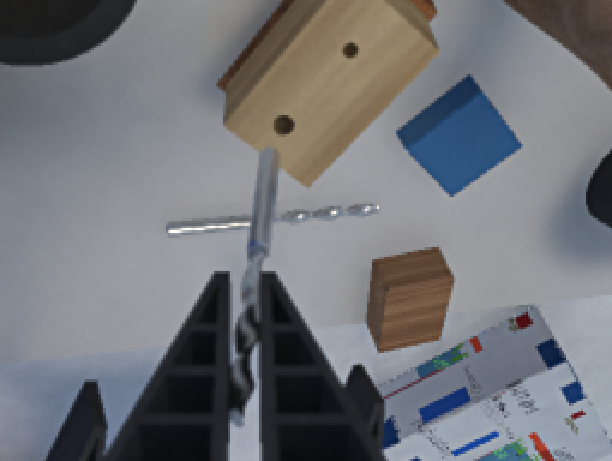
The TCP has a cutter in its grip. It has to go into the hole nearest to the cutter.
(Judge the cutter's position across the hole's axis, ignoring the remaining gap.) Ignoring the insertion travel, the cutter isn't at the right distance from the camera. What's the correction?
Move it farther from the camera.

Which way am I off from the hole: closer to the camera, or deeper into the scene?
Closer to the camera.

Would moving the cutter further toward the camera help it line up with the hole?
No

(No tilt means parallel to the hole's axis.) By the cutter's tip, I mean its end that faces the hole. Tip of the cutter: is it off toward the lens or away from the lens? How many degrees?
Toward the lens, 5°

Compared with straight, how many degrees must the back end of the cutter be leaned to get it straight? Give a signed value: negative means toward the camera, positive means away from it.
-5°

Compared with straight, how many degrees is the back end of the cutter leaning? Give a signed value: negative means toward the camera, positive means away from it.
+5°

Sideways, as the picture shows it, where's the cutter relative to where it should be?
Too far left

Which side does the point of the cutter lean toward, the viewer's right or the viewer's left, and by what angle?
The viewer's right, 4°

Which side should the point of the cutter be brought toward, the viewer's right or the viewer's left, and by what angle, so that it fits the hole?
The viewer's left, 4°
